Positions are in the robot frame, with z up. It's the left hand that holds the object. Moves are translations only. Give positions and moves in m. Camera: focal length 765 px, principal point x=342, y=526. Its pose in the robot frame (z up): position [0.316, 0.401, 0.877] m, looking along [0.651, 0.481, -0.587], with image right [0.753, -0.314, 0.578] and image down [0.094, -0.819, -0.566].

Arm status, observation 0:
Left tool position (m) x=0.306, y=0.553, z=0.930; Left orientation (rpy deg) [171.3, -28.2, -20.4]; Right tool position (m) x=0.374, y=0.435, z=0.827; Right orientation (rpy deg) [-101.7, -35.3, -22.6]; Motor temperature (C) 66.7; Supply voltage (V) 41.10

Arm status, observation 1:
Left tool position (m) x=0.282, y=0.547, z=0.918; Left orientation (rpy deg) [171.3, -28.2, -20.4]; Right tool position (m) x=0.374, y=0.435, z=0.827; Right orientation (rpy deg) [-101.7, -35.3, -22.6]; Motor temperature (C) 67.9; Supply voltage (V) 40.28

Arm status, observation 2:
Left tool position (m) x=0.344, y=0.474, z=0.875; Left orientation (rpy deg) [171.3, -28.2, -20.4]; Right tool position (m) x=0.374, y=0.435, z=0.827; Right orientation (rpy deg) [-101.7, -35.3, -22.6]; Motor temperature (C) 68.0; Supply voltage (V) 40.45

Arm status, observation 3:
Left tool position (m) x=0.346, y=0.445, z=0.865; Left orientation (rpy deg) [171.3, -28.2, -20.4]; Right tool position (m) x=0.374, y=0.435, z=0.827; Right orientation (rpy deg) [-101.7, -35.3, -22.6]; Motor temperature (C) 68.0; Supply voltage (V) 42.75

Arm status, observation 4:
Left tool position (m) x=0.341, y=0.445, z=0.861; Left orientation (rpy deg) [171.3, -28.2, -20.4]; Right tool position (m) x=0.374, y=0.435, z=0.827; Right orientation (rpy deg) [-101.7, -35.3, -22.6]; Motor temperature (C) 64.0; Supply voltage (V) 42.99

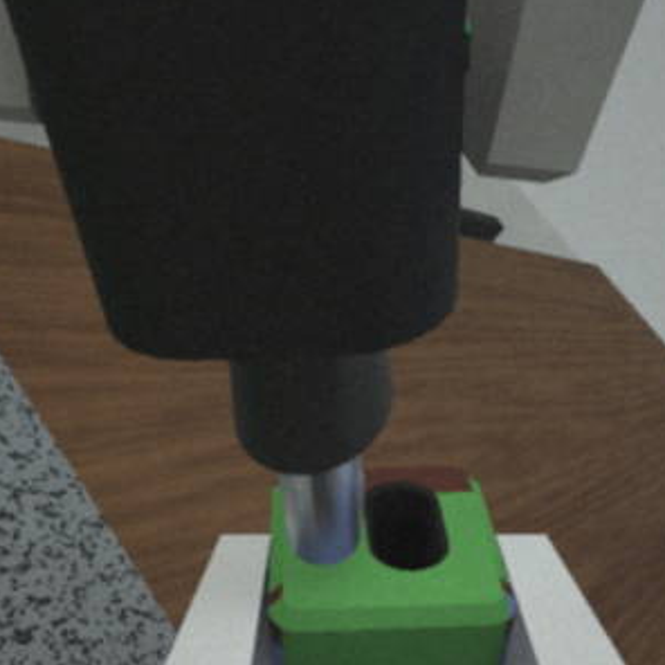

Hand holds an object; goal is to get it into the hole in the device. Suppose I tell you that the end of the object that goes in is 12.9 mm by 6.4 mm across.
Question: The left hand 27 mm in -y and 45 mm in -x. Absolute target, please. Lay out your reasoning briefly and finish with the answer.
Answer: Now at x=0.341, y=0.445, z=0.861
Move by x=-0.045, y=-0.027, z=0.000
x: 0.341 - 0.045 = 0.296
y: 0.445 - 0.027 = 0.418
z: 0.861 + 0.000 = 0.861
Answer: x=0.296, y=0.418, z=0.861
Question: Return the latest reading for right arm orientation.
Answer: [-101.7, -35.3, -22.6]
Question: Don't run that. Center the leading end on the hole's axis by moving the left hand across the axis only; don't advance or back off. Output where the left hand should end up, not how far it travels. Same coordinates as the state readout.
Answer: x=0.348, y=0.446, z=0.865
